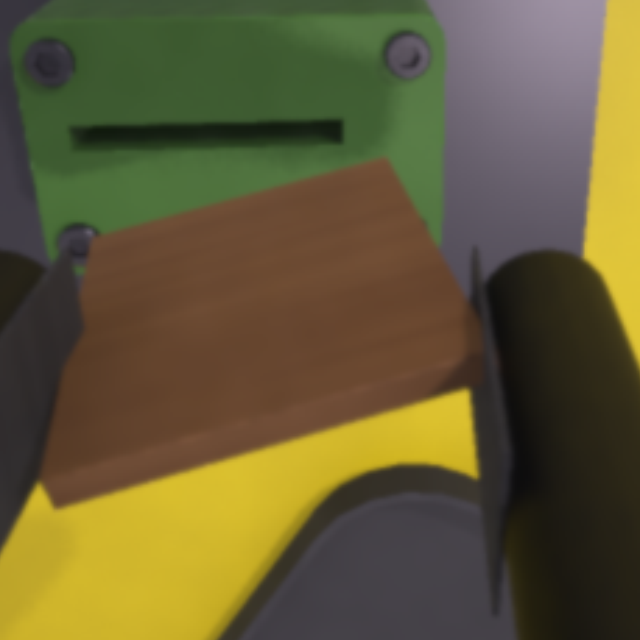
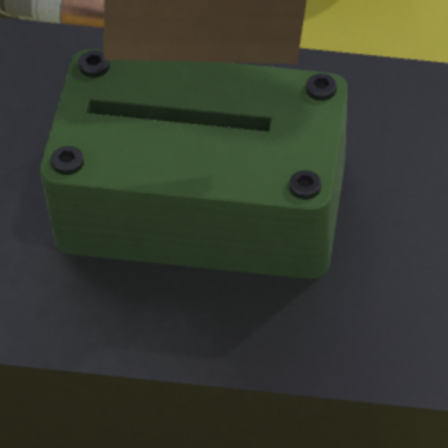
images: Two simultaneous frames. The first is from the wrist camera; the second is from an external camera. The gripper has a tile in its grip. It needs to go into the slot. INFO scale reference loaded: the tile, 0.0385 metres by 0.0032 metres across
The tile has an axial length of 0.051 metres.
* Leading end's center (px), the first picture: (244, 207)
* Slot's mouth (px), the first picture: (207, 136)
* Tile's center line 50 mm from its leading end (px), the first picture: (275, 423)
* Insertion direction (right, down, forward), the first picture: [-0.09, -0.46, 0.88]
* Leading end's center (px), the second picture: (201, 56)
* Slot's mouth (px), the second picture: (178, 114)
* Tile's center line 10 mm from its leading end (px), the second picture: (204, 21)
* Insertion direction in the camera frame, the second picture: [-0.05, 0.57, 0.82]
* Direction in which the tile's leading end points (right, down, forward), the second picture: [-0.16, 0.56, 0.81]
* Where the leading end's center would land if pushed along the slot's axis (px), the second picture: (206, 127)
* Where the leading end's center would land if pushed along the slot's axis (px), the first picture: (253, 153)
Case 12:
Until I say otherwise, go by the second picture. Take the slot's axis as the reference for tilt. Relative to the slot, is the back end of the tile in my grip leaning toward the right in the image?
Yes
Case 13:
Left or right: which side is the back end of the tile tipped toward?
Right
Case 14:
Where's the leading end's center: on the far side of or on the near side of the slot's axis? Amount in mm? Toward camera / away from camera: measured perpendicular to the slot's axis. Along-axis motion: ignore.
Near side, 4.1 mm
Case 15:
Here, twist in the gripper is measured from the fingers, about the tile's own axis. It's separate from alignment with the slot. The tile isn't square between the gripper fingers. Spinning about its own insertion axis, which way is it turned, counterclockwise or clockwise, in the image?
counterclockwise
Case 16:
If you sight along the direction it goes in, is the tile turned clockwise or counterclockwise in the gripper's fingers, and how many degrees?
Counterclockwise, 12.3 degrees
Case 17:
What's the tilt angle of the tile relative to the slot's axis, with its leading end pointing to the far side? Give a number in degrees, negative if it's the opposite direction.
1.1
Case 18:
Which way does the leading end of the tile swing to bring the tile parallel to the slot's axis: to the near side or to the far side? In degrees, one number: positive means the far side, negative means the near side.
-1.1
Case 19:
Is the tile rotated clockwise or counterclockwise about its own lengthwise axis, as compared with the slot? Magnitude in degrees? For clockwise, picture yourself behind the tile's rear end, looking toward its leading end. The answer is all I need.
Counterclockwise, 12.2 deg
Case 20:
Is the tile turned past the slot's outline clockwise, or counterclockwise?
counterclockwise
